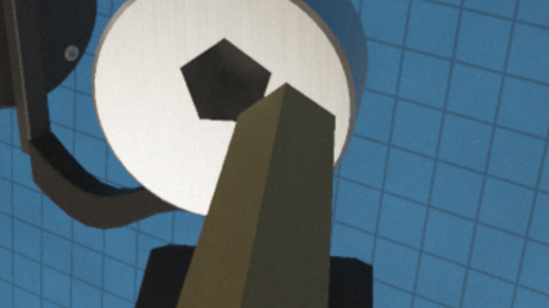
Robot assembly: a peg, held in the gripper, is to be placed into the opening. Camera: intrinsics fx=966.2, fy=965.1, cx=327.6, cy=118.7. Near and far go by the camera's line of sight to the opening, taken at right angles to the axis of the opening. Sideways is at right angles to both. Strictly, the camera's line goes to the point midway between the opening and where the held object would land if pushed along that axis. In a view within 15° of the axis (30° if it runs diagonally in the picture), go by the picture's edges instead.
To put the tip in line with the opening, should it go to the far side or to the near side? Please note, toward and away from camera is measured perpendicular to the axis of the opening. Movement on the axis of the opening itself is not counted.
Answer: far side

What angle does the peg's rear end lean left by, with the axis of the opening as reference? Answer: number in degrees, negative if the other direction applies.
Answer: -4

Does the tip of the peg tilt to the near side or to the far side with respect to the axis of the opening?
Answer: far side
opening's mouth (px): (225, 84)
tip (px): (287, 130)
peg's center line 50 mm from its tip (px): (265, 254)
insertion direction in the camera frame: [0.13, -0.38, 0.91]
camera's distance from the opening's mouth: 21.8 cm
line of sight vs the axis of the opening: 25°
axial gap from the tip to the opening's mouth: 30.5 mm
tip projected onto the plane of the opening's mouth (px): (310, 76)
